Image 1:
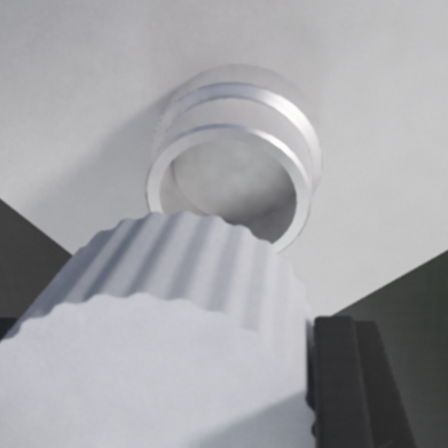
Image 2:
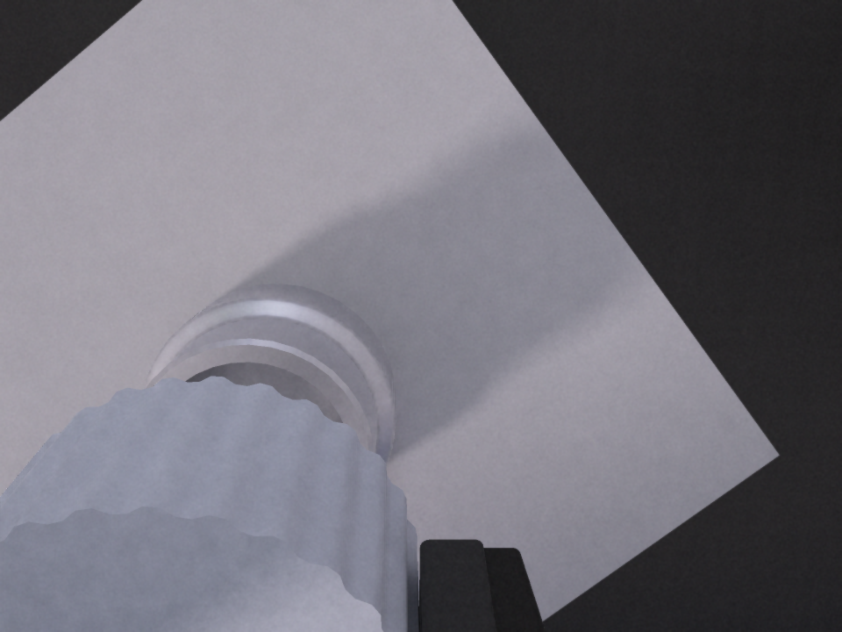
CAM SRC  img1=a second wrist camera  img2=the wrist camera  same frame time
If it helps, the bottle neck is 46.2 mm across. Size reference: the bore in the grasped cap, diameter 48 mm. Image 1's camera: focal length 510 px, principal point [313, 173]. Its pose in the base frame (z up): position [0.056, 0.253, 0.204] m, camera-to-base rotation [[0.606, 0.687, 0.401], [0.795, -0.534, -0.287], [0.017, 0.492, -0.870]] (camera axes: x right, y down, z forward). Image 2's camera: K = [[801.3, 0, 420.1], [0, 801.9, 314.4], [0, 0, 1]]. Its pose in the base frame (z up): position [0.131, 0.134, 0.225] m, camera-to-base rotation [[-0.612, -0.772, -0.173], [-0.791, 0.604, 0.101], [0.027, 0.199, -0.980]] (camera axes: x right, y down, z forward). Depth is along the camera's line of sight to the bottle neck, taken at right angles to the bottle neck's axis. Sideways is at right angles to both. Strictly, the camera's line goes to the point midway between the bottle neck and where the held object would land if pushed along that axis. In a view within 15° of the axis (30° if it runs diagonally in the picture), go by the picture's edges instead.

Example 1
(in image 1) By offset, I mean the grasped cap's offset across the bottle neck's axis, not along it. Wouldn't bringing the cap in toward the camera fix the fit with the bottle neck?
Yes
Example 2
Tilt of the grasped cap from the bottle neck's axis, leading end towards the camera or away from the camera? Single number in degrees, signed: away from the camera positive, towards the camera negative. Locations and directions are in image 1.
+9
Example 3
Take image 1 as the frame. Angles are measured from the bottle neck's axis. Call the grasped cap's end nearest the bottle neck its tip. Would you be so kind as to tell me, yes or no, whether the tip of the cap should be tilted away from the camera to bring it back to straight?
No
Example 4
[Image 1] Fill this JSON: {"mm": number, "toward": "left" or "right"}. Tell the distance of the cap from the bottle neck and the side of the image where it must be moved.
{"mm": 3, "toward": "right"}
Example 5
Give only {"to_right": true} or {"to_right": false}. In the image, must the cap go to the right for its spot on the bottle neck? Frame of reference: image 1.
{"to_right": true}
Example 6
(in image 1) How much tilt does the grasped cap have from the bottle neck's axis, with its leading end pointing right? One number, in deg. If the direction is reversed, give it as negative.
+2
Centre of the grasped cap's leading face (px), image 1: [185, 326]
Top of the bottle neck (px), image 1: [228, 201]
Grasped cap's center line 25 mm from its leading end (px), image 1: [152, 424]
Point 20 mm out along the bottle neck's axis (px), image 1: [218, 245]
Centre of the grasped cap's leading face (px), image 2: [218, 558]
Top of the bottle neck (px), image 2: [249, 461]
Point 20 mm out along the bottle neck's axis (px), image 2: [226, 508]
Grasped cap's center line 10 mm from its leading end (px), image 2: [200, 610]
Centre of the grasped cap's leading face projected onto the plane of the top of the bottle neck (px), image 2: [269, 443]
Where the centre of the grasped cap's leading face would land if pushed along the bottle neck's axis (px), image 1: [216, 211]
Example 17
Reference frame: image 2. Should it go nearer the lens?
No
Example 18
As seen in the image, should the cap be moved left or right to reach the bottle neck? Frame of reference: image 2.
Left
